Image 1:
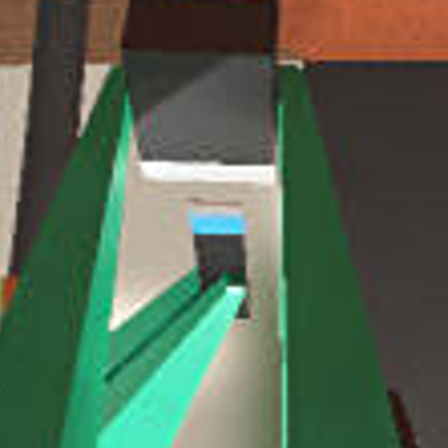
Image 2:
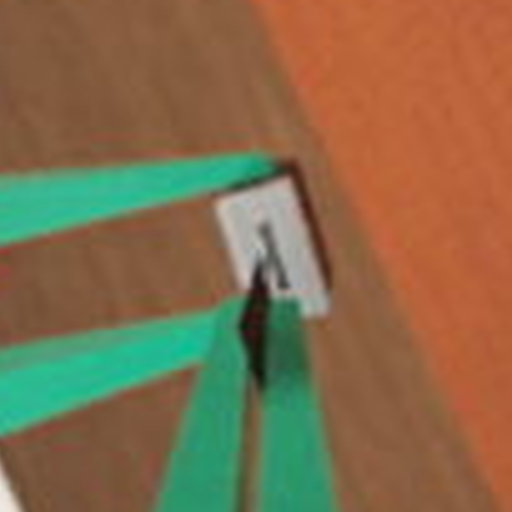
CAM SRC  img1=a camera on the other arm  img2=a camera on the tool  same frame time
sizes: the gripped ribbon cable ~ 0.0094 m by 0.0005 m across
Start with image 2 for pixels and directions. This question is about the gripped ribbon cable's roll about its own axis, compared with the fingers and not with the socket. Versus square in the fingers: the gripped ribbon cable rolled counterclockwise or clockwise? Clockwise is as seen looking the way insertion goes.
counterclockwise
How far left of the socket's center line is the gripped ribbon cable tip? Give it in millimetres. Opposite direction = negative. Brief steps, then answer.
Tip at (270, 280), socket at (274, 257)
Gap along the axis ≈ 15.2 mm
Pushed straight in, it lands at (274, 258)
Its miss has a component of 0.2 px right
Scale that way ≈ 6.55 px/mm
Offset = 0.2 / 6.55 = 0.0 mm
Answer: 0.0
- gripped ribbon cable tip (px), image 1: (215, 202)
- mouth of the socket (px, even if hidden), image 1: (211, 150)
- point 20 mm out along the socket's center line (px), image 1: (217, 217)
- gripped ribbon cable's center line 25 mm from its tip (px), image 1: (222, 273)
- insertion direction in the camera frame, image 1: [-0.01, -0.64, -0.77]
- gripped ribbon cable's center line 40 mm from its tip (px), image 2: (253, 358)
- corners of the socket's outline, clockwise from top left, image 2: (257, 226), (269, 222), (291, 289), (279, 292)
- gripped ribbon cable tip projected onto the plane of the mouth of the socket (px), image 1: (210, 150)
